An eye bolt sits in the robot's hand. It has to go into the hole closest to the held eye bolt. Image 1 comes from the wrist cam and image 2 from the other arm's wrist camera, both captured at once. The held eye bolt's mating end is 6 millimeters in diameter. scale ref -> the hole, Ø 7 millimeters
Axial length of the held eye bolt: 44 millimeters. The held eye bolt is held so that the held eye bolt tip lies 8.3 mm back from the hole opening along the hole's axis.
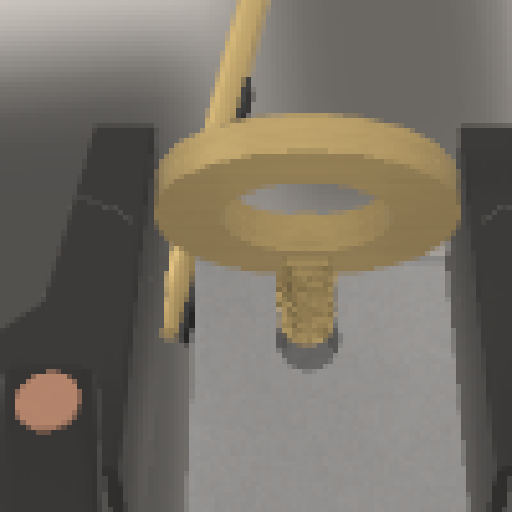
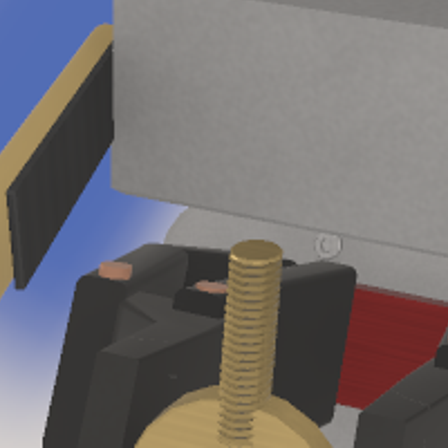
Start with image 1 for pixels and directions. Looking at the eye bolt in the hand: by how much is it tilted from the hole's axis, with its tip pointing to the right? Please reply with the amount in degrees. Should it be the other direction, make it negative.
0

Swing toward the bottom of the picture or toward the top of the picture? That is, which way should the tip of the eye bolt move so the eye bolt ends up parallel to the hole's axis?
up

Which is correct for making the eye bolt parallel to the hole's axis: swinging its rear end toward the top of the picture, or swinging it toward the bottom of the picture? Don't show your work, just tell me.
down

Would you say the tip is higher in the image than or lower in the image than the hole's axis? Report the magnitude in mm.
0 mm
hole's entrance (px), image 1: (308, 338)
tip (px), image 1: (306, 319)
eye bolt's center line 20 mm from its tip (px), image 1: (306, 245)
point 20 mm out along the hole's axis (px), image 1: (308, 292)
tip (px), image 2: (256, 249)
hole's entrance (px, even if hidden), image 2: (261, 179)
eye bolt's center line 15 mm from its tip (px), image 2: (246, 380)
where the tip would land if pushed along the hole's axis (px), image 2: (259, 179)
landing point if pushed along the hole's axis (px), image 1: (306, 337)

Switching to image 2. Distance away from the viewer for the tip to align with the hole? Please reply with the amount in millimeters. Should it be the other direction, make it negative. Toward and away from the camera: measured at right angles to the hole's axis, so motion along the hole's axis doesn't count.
0

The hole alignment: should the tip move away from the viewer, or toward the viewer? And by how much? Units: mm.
0 mm

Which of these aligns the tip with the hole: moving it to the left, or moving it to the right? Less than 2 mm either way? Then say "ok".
ok
